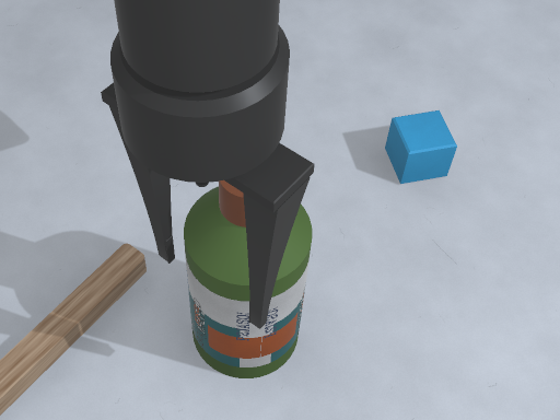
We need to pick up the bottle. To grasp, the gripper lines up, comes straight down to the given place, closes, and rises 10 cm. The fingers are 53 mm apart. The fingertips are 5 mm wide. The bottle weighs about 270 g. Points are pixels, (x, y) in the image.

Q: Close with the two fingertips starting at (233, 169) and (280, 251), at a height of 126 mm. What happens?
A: It's held firmly, and lifts cleanly.
